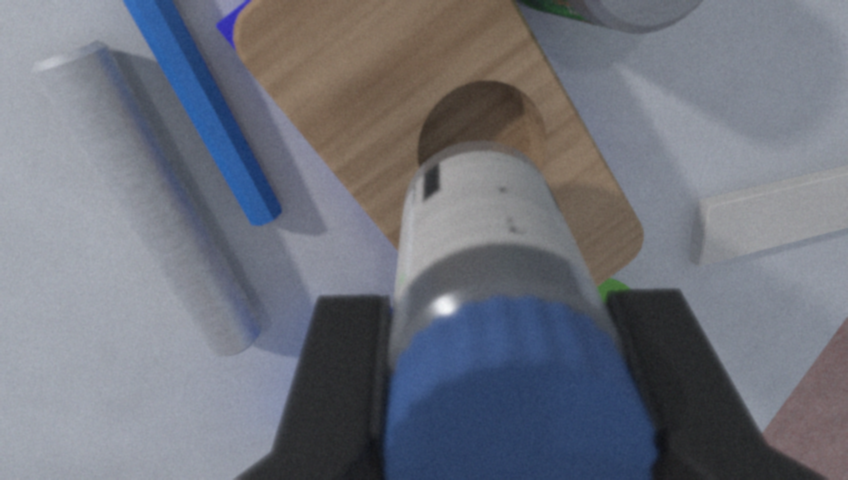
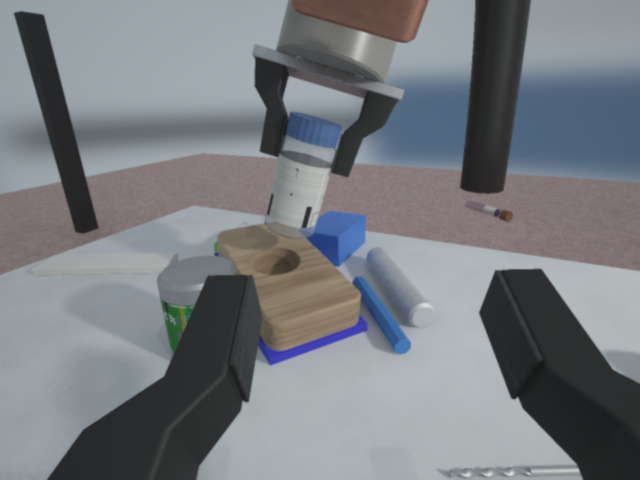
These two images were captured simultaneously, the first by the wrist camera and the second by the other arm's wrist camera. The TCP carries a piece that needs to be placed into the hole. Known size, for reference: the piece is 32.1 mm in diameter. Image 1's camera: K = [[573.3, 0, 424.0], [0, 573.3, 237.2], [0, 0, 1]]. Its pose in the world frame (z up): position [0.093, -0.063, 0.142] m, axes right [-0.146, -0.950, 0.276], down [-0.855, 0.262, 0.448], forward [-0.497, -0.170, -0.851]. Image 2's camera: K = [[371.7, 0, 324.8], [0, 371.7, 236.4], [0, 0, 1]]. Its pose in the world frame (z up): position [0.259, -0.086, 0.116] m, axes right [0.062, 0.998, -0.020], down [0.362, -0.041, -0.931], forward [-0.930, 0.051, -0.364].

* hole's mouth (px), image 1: [483, 149]
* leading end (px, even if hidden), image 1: [476, 207]
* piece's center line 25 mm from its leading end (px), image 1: [486, 264]
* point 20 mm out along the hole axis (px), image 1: [510, 169]
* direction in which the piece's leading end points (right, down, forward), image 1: [0.01, -0.47, 0.88]
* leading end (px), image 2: [288, 228]
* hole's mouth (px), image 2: [274, 260]
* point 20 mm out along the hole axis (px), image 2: [274, 232]
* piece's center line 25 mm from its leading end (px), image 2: [297, 192]
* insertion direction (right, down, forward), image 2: [-0.04, 0.88, 0.47]
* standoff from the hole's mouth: 19.4 mm
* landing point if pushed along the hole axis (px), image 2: [288, 254]
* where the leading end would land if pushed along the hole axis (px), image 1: [454, 183]
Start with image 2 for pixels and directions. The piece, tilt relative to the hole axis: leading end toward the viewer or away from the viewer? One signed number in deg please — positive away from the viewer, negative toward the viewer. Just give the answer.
-4
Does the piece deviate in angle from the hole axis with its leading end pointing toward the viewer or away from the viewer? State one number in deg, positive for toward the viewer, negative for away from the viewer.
4
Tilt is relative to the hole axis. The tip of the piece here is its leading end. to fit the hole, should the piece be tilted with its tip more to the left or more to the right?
right
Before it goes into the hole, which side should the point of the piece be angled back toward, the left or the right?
It should be angled back toward the right.
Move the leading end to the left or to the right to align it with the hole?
left
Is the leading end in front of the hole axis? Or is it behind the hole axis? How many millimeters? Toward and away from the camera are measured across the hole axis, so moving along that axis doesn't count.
6.5 mm behind
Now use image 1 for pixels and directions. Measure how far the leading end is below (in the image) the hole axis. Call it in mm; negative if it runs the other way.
8.4
